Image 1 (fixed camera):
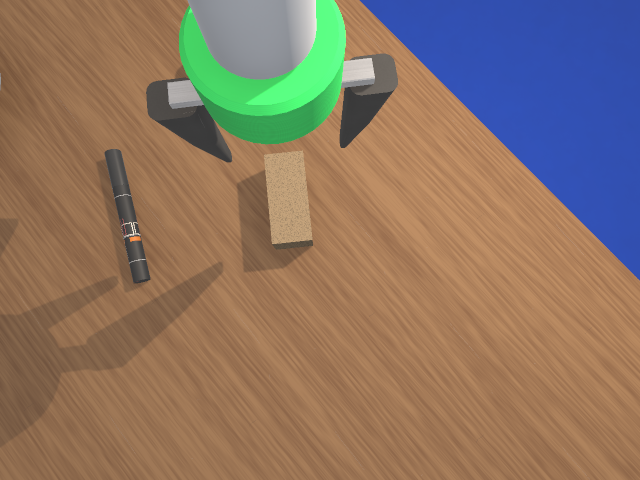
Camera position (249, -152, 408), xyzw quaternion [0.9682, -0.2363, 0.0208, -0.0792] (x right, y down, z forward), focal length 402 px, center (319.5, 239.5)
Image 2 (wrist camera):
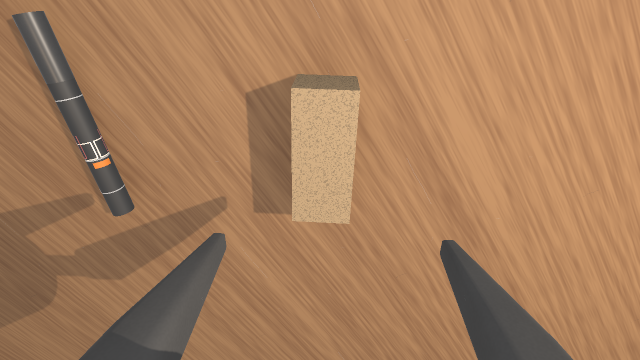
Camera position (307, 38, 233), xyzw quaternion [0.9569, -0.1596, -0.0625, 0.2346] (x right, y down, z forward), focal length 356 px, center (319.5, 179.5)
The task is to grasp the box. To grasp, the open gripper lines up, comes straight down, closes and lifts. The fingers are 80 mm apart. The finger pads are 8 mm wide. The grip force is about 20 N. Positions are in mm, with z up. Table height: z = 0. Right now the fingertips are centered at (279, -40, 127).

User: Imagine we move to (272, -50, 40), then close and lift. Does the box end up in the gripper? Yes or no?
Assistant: No
